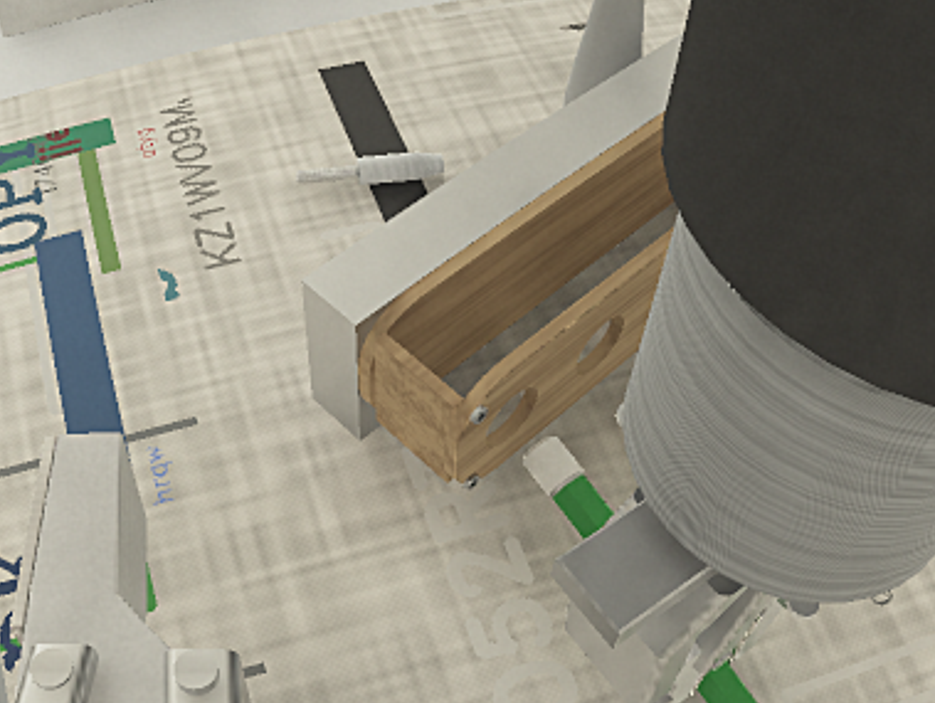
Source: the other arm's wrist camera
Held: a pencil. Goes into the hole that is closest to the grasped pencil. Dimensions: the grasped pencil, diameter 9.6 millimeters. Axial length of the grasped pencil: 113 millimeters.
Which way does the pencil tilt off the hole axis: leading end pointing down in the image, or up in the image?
up
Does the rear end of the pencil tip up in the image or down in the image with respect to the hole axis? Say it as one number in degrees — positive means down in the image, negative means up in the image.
11
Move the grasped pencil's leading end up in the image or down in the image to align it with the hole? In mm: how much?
up, 1.2 mm
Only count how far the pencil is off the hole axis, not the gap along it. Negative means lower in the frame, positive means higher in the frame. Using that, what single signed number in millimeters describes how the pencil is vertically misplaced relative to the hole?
-1.2 mm
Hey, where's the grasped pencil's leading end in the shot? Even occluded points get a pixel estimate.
(537, 447)
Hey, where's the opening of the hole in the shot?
(511, 417)
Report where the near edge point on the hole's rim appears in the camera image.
(501, 408)
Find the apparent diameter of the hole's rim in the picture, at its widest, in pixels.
76 px
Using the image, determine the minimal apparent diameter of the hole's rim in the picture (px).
26 px
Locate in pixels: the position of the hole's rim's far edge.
(521, 425)
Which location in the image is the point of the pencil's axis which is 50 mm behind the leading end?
(677, 628)
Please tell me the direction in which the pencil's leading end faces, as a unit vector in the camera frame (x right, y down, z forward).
[-0.57, -0.78, 0.25]
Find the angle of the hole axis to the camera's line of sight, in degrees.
70°
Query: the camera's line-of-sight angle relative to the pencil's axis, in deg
77°
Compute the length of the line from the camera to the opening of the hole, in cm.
26.6 cm
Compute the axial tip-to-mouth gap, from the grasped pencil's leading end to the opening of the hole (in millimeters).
9.4 mm
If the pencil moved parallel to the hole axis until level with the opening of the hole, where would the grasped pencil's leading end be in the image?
(507, 421)
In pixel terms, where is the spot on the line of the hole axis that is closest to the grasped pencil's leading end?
(542, 443)
